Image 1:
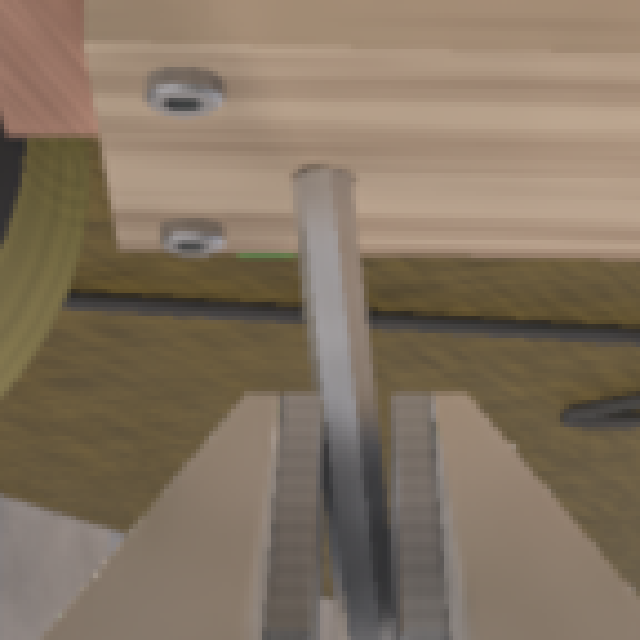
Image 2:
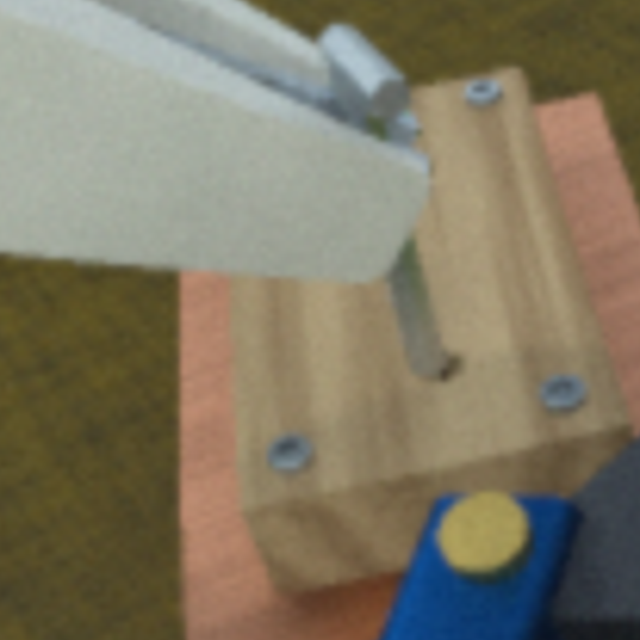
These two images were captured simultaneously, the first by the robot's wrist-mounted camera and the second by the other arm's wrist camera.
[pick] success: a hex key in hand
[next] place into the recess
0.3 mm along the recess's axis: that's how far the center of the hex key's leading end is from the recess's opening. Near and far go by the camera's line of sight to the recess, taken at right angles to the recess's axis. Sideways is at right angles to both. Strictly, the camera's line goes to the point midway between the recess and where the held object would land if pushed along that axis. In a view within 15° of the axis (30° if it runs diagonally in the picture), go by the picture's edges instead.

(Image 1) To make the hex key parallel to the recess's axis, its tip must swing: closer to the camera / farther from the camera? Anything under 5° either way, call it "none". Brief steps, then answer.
Tip at [320, 175]
20 mm back along its center line: [352, 472]
If it were straight, that would be at [319, 473]
The difference has a component of 0.1 px farther from the camera
At about 3.28 px/mm, that's 0.1 / 3.28 = 0.0 mm
Its rear end leans asin(0.0 / 20) = 0° that way
Answer: none
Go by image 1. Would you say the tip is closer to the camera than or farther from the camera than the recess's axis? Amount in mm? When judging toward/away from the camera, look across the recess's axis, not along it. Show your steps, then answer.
Image 1: tip at [320, 175], recess at [322, 178]
Image 2: tip at [429, 367], recess at [443, 365]
Let g be the gap along the axis, d the offset away from image 1's camera, and s the offset to the right in image 1
s ≈ -0.1 mm
In image 1 it looks -0.2 mm out along the axis: 0.94 g + 0.34 d = -0.2
In image 2 it looks -1.4 mm across the axis (right is positive): 1.0 d + 0.02 s = -1.4
Solving: g = 0.3 mm, d = -1.4 mm
Answer: 1.4 mm closer
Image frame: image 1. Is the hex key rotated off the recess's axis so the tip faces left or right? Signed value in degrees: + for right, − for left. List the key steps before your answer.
Tip at [320, 175]
20 mm back along its center line: [352, 472]
If it were straight, that would be at [319, 473]
The difference has a component of 32.8 px right
At about 15.74 px/mm, that's 32.8 / 15.74 = 2.1 mm
Its rear end leans asin(2.1 / 20) = 6° that way, so its tip points left
Answer: -6
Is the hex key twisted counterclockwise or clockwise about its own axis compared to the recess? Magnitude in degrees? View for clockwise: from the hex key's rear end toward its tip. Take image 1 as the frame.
Can't tell exactly from this view: probably between 11° clockwise and 23° counterclockwise. A closer look or another angle would help.
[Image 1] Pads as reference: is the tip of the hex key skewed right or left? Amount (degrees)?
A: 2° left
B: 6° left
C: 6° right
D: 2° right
B
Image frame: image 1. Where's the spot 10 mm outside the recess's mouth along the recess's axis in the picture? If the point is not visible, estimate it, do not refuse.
[321, 323]
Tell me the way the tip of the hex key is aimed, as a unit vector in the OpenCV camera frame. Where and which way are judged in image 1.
[-0.10, -0.97, 0.23]
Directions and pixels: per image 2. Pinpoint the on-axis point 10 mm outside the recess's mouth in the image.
[422, 290]
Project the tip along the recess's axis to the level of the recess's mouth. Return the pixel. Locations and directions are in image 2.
[429, 369]
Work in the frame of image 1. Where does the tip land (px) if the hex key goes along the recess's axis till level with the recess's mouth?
[320, 171]
